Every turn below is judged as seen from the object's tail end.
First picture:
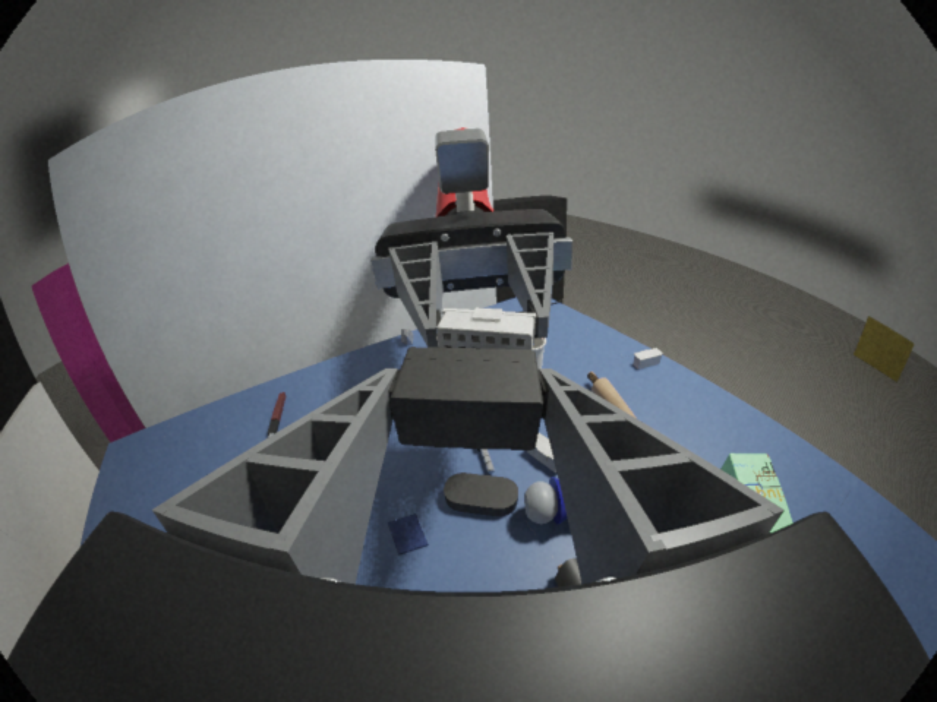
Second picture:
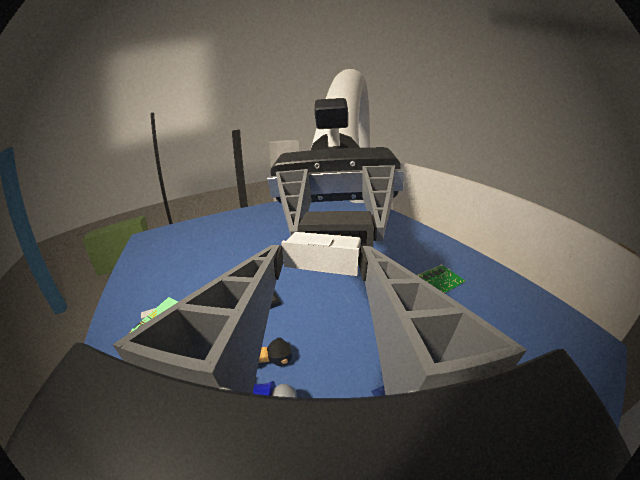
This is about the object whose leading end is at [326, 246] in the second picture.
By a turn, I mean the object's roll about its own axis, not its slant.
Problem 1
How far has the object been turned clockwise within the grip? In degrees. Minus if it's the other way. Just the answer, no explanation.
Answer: -2
